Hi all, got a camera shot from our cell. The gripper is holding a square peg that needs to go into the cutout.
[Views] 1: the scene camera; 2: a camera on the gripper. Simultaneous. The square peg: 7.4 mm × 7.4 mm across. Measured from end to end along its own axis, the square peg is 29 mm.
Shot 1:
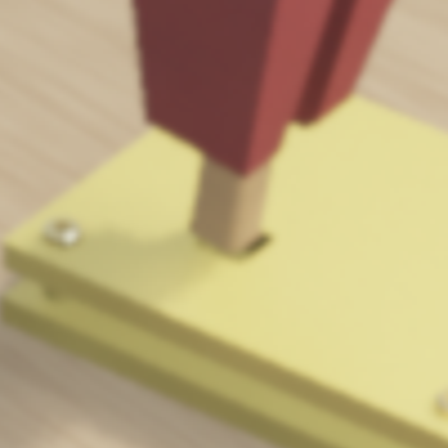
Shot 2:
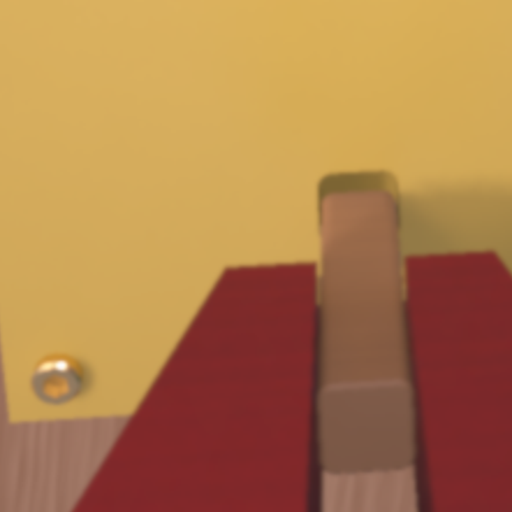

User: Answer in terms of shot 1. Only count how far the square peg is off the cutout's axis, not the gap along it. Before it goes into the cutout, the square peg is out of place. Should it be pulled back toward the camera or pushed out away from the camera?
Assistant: Pulled back
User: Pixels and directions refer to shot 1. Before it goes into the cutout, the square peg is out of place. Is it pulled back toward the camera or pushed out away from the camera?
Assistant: Pushed out
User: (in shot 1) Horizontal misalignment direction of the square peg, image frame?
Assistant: left
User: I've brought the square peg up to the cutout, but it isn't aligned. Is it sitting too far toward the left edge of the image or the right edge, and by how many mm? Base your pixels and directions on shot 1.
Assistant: The left edge, 1.3 mm
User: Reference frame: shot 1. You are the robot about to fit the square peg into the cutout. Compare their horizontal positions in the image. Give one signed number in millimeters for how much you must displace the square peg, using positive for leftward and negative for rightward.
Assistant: -1.3 mm
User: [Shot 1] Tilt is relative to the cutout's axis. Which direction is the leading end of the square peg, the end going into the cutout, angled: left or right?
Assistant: left
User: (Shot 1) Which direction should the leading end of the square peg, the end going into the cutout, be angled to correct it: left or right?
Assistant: right
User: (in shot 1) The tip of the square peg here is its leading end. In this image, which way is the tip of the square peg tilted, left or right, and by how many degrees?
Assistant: Left, 6 degrees
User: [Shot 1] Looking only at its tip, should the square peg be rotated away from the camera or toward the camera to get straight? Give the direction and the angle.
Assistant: Toward the camera, 5°
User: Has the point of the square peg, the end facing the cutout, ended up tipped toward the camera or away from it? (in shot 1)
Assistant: Away from it
